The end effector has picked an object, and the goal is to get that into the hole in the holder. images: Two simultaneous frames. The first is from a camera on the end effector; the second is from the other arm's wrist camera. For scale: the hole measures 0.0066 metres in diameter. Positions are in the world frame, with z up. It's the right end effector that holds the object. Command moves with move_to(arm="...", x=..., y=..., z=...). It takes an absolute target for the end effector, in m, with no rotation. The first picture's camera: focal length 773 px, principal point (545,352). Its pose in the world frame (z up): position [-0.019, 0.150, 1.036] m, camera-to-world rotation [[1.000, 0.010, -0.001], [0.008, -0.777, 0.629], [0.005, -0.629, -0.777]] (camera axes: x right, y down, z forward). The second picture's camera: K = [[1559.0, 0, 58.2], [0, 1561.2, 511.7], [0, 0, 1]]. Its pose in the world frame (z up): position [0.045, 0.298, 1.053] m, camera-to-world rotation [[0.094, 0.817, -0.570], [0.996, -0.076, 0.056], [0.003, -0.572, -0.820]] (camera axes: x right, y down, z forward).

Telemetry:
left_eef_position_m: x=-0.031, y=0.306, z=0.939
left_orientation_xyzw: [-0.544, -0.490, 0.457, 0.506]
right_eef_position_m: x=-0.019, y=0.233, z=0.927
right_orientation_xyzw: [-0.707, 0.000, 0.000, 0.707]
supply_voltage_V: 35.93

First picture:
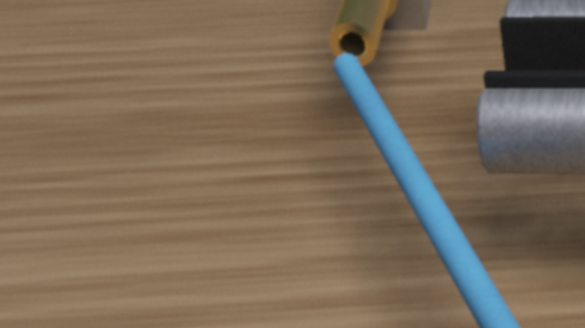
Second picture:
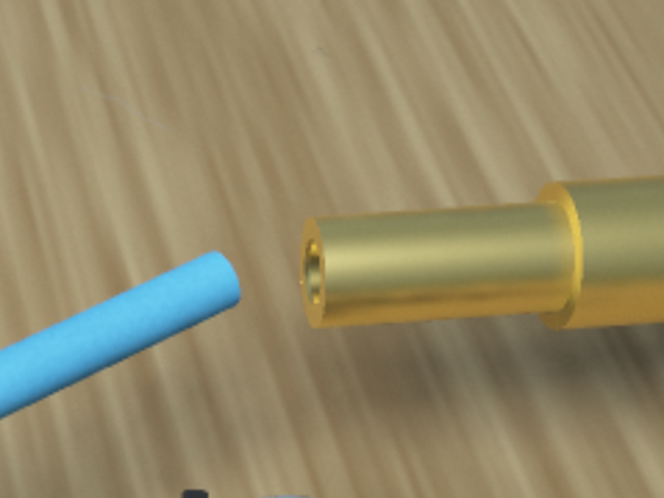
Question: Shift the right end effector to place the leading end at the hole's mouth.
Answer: move_to(arm="right", x=-0.019, y=0.243, z=0.927)
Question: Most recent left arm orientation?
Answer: [-0.544, -0.490, 0.457, 0.506]
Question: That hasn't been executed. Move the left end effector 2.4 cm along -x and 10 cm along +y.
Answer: move_to(arm="left", x=-0.055, y=0.406, z=0.939)
